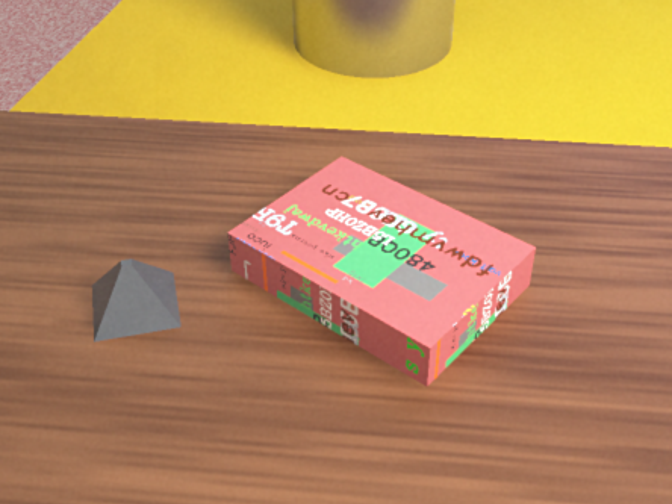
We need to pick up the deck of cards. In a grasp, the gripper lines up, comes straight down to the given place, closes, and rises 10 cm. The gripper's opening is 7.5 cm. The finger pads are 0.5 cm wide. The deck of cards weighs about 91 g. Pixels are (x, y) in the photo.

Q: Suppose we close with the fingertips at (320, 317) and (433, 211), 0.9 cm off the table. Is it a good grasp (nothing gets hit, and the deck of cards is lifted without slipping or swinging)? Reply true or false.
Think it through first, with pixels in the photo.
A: Way in: clear.
The fingers overlap it by 1.0 cm from their tips.
Width at the pads: 6.5 cm
Once gripped, the pads press on it head-on.
Weight: about 91 g
Center of mass: (379, 259), 0.2 cm horizontally from the middle of where it's gripped
The pads can hold that.
Answer: true
